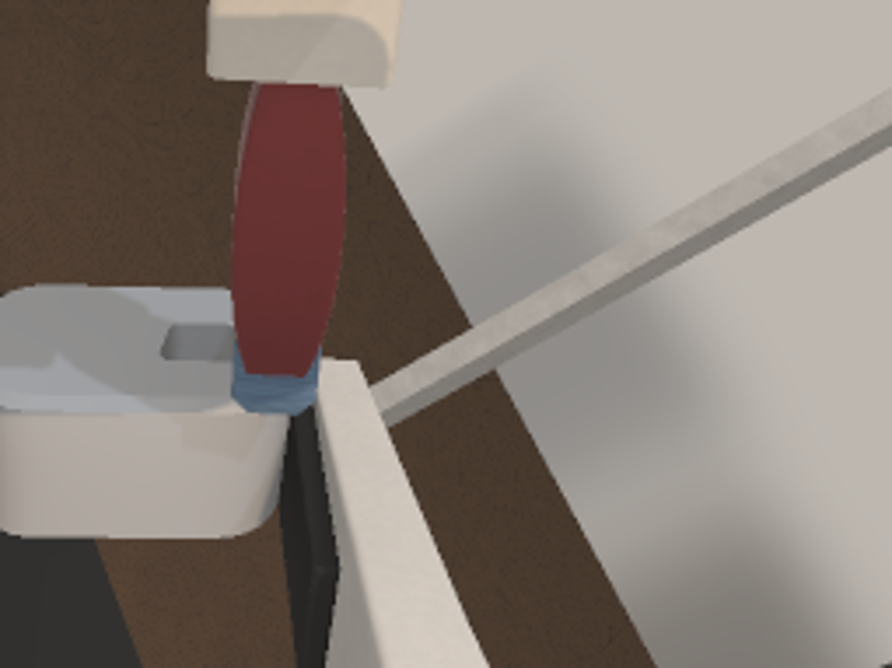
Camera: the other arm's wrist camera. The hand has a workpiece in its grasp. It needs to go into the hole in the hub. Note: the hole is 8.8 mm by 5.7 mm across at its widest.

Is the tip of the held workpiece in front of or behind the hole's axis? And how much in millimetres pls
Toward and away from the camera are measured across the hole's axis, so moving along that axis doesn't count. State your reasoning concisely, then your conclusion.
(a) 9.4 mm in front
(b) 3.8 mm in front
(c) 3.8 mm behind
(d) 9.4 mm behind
Tip at (272, 402), hole at (203, 341)
Gap along the axis ≈ 1.5 mm
Pushed straight in, it lands at (270, 414)
Its miss has a component of 65.8 px toward the viewer
Scale that way ≈ 6.99 px/mm
Offset = 65.8 / 6.99 = 9.4 mm
So: a
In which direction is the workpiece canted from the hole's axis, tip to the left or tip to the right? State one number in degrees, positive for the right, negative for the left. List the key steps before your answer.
Tip at (272, 402)
30 mm back along its center line: (294, 126)
If it were straight, that would be at (304, 126)
The difference has a component of 10.1 px to the left
At about 12.39 px/mm, that's 10.1 / 12.39 = 0.8 mm
Its rear end leans asin(0.8 / 30) = 2° that way, so its tip points to the right
So: 2
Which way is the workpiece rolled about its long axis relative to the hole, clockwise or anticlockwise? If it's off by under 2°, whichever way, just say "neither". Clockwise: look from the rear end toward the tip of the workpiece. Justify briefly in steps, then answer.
Across its tip, its midline runs from (246, 401) to (298, 404)
Matched to the hole, that would run from (246, 402) to (298, 402)
So it's rolled about 5° clockwise
So: clockwise
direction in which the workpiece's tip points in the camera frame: [-0.06, 0.86, 0.51]
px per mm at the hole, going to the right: 9.9
